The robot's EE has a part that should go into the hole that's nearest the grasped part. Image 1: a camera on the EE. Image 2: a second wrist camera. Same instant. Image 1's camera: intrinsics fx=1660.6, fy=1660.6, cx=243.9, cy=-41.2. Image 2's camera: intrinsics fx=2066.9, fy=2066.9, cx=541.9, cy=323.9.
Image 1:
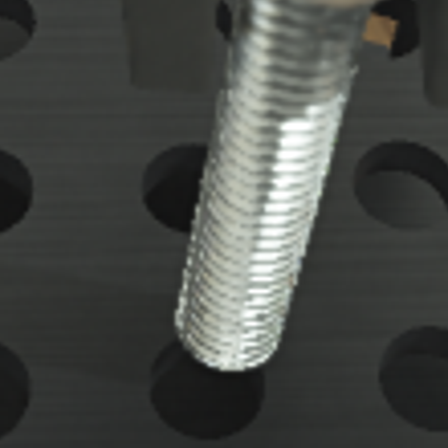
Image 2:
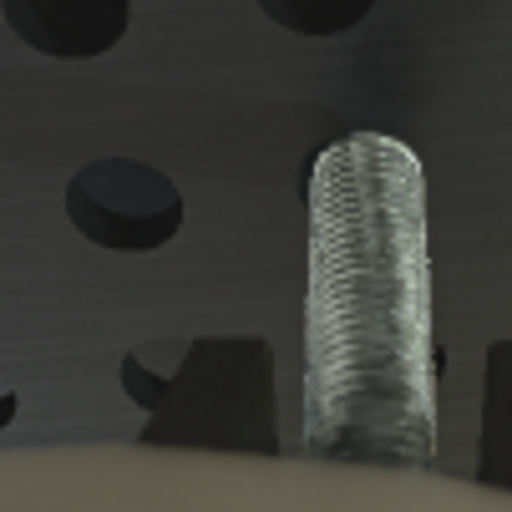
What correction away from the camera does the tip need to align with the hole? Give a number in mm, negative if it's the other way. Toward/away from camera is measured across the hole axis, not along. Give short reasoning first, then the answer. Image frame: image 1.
Image 1: tip at (228, 326), hole at (206, 384)
Image 2: tip at (367, 178), hole at (355, 184)
Let g be the gap along the axis, d the offset away from image 1's camera, and s the offset to the right in image 1
s ≈ 0.9 mm
In image 1 it looks 4.3 mm out along the axis: 0.45 g + 0.89 d - 0.01 s = 4.3
In image 2 it looks -0.5 mm out along the axis: 0.6 g - 0.8 d - 0.03 s = -0.5
Solving: g = 3.4 mm, d = 3.1 mm
Final answer: -3.1
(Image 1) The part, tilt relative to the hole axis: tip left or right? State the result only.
Left
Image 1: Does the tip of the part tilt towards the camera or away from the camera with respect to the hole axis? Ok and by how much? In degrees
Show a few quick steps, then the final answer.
Tip at (228, 326)
30 mm back along its center line: (293, 52)
If it were straight, that would be at (264, 82)
The difference has a component of 34.8 px away from the camera
At about 12.98 px/mm, that's 34.8 / 12.98 = 2.7 mm
Its rear end leans asin(2.7 / 30) = 5° that way, so its tip points towards the camera
Final answer: Towards, 5 deg
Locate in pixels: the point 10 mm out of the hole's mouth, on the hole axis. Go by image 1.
(216, 317)
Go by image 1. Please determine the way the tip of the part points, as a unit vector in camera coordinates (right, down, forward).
[-0.14, 0.71, 0.69]
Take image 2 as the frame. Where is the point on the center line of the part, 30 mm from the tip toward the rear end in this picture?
(369, 441)
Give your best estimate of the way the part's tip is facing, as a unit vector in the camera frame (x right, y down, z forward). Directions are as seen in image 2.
[-0.07, -0.58, 0.81]
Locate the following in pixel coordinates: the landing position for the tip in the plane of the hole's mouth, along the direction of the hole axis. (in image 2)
(369, 150)
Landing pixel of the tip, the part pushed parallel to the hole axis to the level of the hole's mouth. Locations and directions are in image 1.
(224, 348)
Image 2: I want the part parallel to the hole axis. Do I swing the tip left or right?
Right
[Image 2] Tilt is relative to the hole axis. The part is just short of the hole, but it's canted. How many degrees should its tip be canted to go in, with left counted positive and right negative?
-3°
